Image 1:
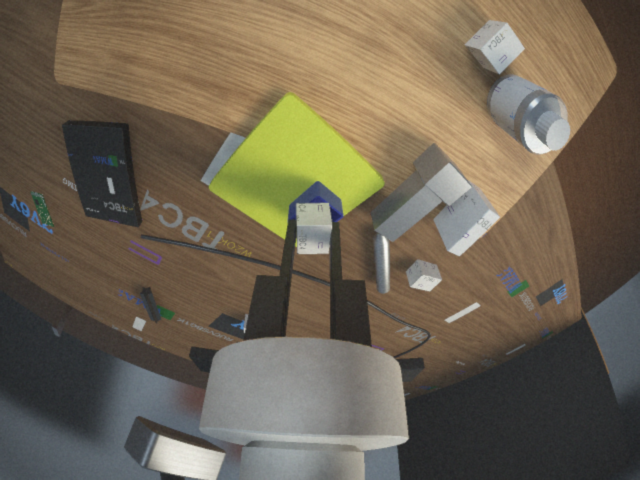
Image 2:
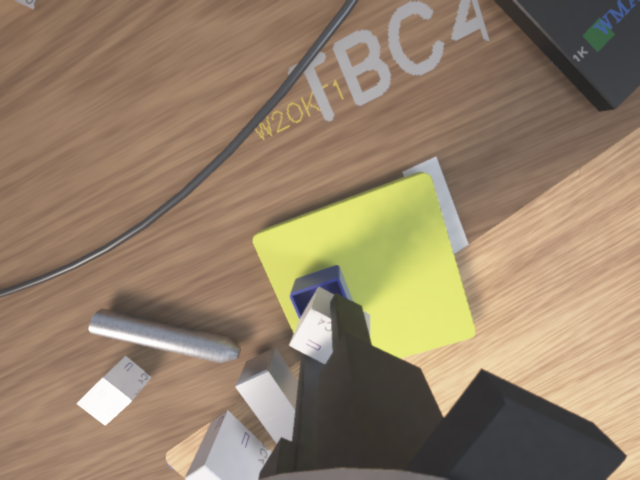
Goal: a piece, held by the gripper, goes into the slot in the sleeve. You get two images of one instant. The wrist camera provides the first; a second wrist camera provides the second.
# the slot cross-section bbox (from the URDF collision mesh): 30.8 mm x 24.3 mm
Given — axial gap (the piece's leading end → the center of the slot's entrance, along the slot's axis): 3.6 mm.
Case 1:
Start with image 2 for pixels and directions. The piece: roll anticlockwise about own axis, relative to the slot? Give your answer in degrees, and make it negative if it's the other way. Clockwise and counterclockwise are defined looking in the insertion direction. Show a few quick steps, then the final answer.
Across its leading end, its midline runs from (308, 303) to (359, 330)
Matched to the slot, that would run from (323, 292) to (343, 341)
So it's rolled about 42° anticlockwise
Answer: 42

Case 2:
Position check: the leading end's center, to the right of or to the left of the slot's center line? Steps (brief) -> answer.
Leading end at (333, 317), slot at (325, 314)
Gap along the axis ≈ 3.6 mm
Pushed straight in, it lands at (334, 313)
Its miss has a component of 8.8 px to the right
Scale that way ≈ 1.97 px/mm
Offset = 8.8 / 1.97 = 4.5 mm
Answer: Right

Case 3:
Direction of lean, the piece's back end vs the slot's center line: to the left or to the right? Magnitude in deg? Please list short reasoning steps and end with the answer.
Leading end at (333, 317)
20 mm back along its center line: (329, 340)
If it were straight, that would be at (333, 340)
The difference has a component of 4.1 px to the left
At about 2.29 px/mm, that's 4.1 / 2.29 = 1.8 mm
Its back end leans asin(1.8 / 20) = 5° that way, so its leading end points to the right
Answer: Left, 5 deg
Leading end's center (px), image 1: (311, 218)
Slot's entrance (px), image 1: (315, 218)
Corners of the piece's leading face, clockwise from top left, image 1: (296, 203), (328, 202), (325, 231), (296, 232)
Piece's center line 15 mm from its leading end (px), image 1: (313, 233)
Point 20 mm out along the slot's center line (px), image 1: (315, 237)
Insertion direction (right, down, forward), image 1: [-0.02, -0.70, 0.71]
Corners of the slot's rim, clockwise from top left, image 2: (291, 295), (337, 280), (357, 333), (313, 346)
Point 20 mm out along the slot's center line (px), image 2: (323, 336)
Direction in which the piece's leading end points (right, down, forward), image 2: [0.14, -0.30, 0.94]
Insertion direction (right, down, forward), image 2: [0.05, -0.28, 0.96]
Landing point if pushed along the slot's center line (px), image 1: (311, 214)

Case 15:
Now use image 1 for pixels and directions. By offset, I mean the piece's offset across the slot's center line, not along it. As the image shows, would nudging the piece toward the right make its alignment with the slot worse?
No

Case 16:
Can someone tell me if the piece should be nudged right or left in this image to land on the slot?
It should be nudged right.

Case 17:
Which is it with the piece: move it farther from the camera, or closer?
Move it farther from the camera, 3.8 mm.

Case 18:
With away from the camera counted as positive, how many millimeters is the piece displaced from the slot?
-3.8 mm
